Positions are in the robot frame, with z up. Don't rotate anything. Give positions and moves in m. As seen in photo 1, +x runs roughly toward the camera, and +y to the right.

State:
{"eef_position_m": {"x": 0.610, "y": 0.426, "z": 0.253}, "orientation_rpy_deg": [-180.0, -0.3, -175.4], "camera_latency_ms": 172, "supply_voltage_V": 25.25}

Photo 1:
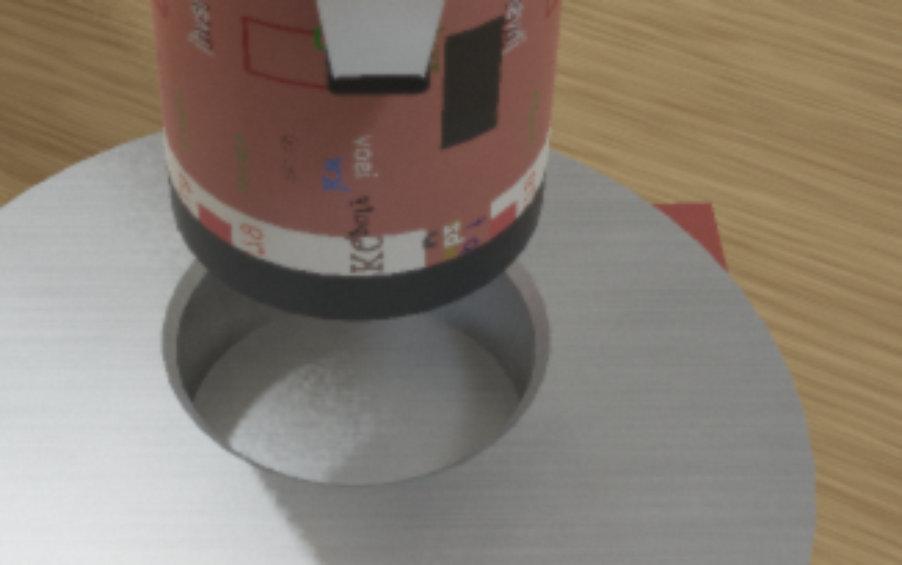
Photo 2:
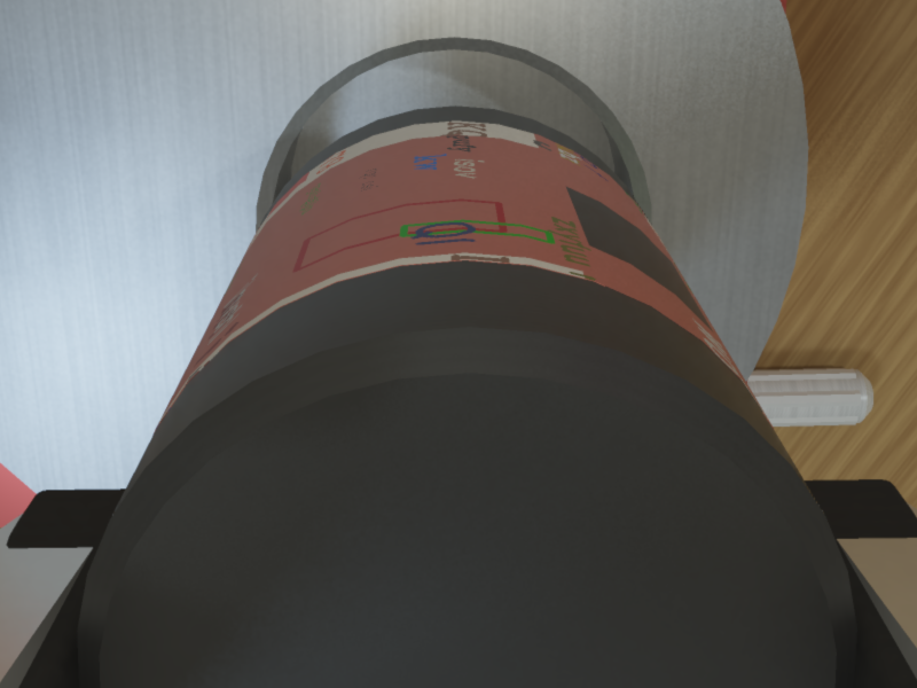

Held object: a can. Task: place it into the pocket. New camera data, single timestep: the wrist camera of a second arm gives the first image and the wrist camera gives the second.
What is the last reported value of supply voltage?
25.25 V

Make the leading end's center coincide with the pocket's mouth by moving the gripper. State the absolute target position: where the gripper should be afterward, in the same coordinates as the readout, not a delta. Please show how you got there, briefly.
Now at {"x": 0.610, "y": 0.426, "z": 0.253}
Move by {"x": 0.000, "y": 0.000, "z": -0.028}
x: 0.610 + 0.000 = 0.610
y: 0.426 + 0.000 = 0.426
z: 0.253 - 0.028 = 0.225
So: {"x": 0.610, "y": 0.426, "z": 0.225}

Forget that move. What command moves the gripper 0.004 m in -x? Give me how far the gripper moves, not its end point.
{"x": -0.004, "y": 0.000, "z": 0.000}
